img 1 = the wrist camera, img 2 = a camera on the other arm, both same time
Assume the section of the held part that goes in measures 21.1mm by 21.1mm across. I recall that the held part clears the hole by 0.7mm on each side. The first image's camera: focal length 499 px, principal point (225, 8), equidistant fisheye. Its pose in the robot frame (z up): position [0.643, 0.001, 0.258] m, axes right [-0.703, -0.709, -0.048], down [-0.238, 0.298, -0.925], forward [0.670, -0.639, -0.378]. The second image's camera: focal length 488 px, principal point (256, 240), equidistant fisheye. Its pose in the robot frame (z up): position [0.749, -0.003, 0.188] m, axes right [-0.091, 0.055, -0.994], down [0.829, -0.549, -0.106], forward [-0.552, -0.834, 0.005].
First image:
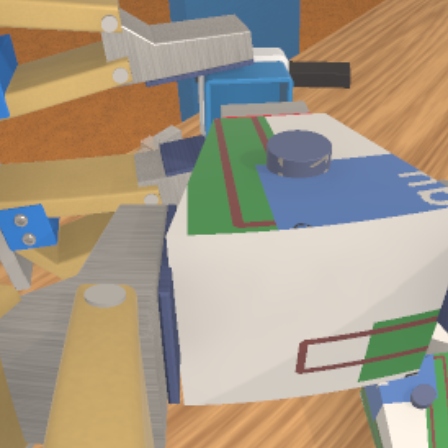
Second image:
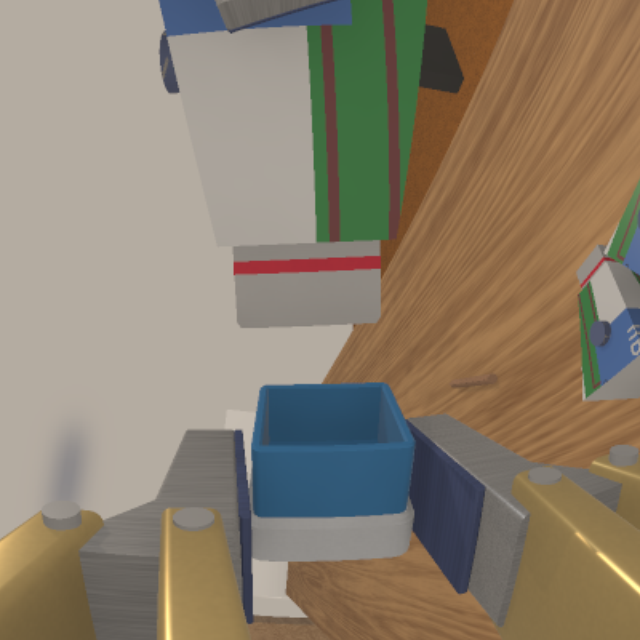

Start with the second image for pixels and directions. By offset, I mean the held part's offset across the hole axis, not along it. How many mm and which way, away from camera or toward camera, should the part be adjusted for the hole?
0.8 mm toward the camera.
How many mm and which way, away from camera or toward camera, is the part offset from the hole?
0.8 mm away from the camera.
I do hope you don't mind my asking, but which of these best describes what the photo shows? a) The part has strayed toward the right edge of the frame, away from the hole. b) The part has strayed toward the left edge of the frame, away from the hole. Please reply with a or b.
b
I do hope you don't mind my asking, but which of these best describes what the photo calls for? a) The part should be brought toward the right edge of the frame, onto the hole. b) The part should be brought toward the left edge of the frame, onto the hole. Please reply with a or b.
a
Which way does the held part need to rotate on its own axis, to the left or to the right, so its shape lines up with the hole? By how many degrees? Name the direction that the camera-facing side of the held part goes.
0°
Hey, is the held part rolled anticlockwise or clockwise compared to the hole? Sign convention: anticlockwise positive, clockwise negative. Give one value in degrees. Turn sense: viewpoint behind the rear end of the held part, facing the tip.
0
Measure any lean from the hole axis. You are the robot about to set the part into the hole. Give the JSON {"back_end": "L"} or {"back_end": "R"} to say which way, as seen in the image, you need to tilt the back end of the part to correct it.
{"back_end": "R"}
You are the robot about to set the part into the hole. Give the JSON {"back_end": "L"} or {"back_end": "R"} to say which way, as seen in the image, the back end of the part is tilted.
{"back_end": "L"}
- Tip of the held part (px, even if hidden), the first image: (261, 138)
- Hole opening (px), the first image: (249, 119)
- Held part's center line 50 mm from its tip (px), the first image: (300, 267)
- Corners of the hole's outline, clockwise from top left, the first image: (210, 86), (287, 83), (284, 149), (211, 153)
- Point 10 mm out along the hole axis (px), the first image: (253, 135)
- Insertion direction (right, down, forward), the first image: [-0.07, -0.25, 0.96]
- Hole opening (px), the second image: (329, 411)
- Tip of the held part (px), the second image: (307, 308)
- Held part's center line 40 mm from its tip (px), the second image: (296, 68)
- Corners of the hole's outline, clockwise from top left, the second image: (268, 387), (381, 384), (405, 440), (261, 444)
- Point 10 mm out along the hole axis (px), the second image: (330, 359)
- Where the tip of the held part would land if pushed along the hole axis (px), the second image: (306, 409)
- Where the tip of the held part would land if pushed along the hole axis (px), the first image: (252, 106)
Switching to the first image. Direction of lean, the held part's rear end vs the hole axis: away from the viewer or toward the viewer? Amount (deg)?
Toward, 2°
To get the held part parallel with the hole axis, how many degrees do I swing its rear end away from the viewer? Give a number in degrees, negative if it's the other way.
2
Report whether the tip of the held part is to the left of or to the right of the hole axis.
Right
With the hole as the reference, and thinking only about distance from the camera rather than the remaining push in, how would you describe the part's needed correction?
Further from the camera
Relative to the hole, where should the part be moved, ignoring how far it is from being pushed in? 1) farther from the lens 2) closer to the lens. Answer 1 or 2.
1
